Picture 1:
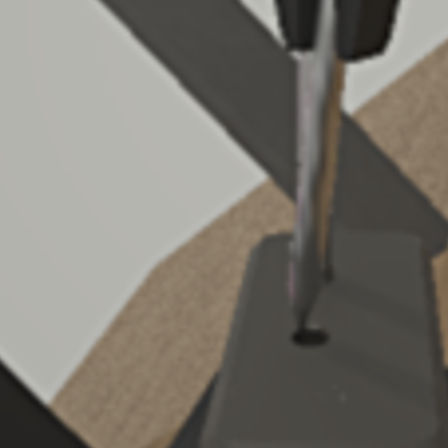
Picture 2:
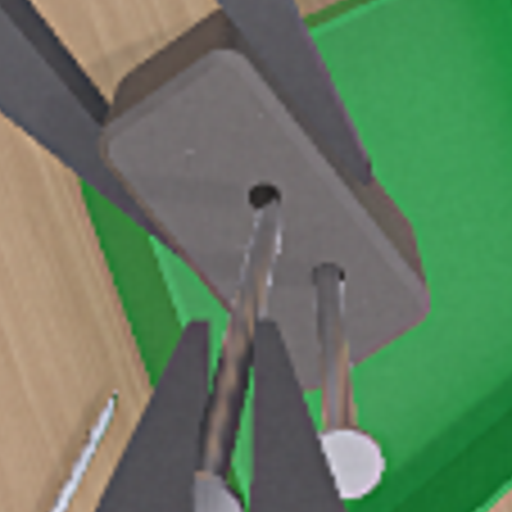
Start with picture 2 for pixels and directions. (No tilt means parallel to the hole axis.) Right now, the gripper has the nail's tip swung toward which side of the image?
Right

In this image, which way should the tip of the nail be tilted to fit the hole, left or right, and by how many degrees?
Left, 7 degrees

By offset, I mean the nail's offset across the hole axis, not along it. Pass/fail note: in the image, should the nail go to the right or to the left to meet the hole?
To the left

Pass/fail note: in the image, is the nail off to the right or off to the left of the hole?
Off to the right

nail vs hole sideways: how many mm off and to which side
1.6 mm, right

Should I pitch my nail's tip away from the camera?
Yes.

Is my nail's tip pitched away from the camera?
No.

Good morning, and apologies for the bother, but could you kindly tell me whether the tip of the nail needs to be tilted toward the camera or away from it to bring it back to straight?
Away
